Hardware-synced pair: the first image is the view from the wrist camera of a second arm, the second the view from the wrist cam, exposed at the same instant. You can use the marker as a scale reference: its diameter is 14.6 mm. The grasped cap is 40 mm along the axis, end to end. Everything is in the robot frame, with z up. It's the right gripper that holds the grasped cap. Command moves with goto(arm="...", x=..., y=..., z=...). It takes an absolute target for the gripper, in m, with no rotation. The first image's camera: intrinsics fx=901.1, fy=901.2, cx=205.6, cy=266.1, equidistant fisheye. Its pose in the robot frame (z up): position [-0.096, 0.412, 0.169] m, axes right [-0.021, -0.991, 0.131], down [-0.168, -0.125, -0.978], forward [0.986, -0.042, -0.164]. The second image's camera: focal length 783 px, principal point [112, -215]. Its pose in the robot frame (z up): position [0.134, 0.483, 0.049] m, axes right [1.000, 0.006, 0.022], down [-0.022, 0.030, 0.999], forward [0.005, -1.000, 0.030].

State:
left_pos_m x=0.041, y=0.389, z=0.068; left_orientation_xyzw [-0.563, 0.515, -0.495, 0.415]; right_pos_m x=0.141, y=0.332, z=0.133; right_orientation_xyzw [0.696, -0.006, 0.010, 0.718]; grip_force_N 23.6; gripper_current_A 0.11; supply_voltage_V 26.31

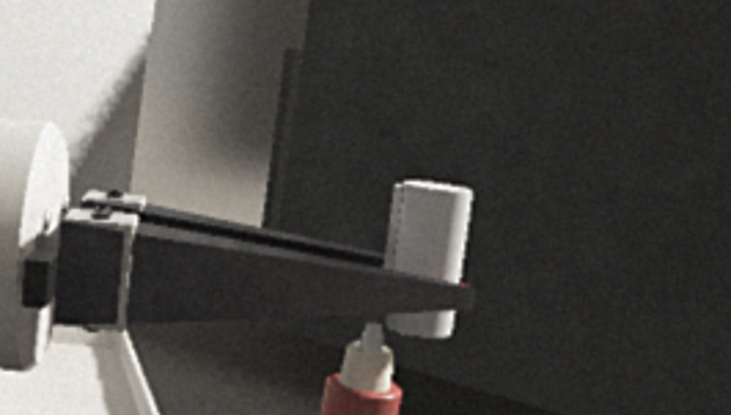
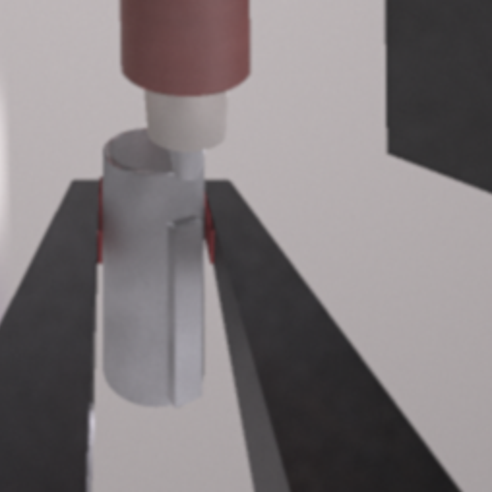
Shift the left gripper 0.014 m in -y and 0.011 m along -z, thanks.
goto(arm="left", x=0.041, y=0.375, z=0.057)
